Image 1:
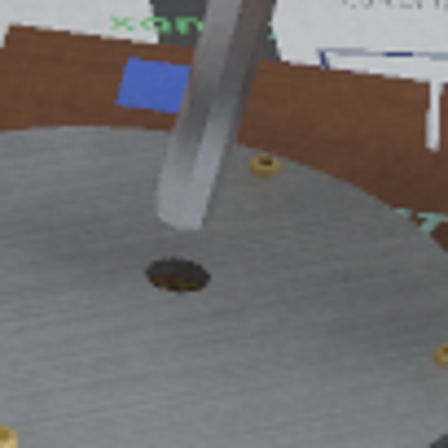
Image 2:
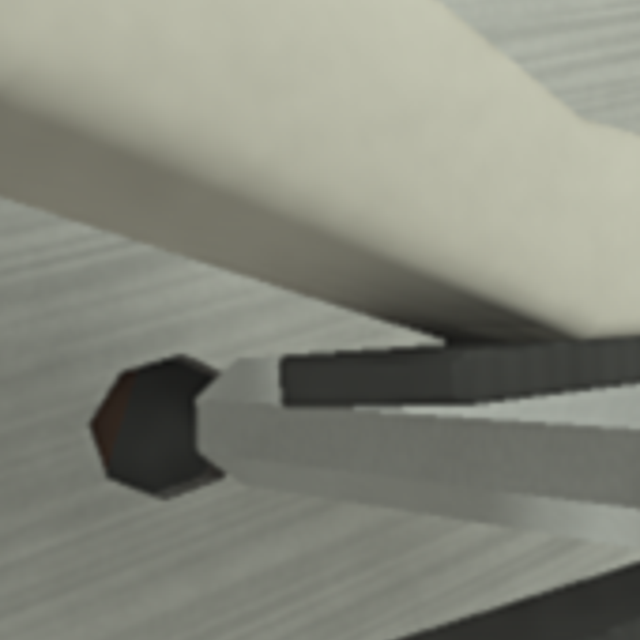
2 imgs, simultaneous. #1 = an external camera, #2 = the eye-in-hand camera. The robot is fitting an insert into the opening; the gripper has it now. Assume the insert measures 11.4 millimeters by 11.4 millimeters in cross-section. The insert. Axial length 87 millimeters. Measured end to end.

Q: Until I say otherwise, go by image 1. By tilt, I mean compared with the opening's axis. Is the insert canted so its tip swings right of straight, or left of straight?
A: Left
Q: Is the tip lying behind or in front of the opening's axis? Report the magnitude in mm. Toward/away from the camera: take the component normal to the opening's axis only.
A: in front, 1.6 mm
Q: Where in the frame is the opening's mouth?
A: (177, 275)
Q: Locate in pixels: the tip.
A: (182, 213)
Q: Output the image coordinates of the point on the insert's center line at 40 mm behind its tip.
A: (235, 28)
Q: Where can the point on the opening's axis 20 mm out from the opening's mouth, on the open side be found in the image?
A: (191, 188)
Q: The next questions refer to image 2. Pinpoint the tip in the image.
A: (269, 419)
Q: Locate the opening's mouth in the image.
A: (173, 426)
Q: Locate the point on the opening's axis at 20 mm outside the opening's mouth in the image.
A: (282, 437)
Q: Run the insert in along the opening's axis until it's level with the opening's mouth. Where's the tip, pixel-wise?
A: (189, 412)
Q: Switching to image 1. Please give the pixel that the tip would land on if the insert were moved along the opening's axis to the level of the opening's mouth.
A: (171, 278)
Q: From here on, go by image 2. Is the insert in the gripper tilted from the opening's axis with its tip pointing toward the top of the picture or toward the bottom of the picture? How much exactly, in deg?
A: 0 degrees
